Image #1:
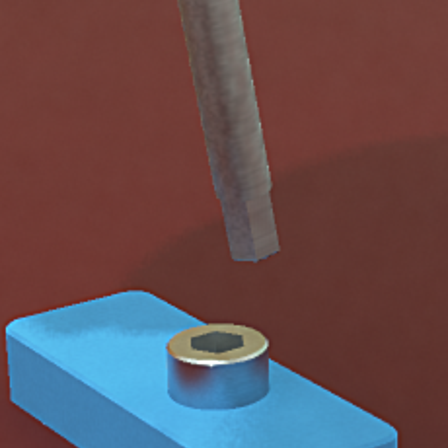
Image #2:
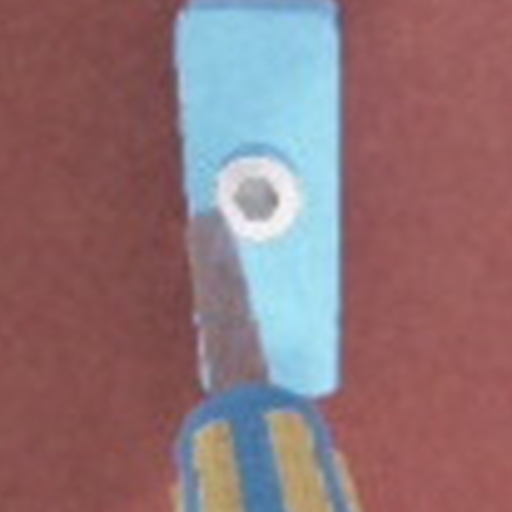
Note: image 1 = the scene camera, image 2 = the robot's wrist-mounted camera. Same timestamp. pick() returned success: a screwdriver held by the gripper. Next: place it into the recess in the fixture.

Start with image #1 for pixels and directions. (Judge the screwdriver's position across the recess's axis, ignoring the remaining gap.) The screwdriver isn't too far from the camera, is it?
Yes, it is.
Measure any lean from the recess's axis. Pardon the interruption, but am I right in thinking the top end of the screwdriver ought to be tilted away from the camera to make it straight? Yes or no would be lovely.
Yes
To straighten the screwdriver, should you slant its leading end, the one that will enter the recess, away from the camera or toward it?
toward
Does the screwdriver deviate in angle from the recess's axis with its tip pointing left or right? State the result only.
Right
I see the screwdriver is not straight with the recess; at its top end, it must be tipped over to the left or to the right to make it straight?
It must be tipped to the right.
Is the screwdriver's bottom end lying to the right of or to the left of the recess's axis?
Right
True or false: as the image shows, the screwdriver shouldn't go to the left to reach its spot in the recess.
False
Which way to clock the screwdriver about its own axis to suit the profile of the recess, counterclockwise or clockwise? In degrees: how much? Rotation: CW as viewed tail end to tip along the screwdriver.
0°
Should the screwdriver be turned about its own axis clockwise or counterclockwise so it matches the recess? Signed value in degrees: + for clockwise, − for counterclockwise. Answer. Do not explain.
0
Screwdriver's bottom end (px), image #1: (255, 251)
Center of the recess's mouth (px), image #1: (217, 342)
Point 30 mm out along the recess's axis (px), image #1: (209, 147)
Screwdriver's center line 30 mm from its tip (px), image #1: (219, 60)
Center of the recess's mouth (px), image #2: (256, 199)
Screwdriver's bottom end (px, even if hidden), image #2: (209, 227)
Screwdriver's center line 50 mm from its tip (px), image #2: (238, 376)
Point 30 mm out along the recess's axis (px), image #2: (245, 273)
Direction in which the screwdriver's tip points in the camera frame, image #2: [-0.17, -0.62, 0.77]
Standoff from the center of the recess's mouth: 12.7 mm
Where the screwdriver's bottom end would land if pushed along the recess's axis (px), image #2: (215, 198)
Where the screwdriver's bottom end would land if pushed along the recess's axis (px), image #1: (257, 331)
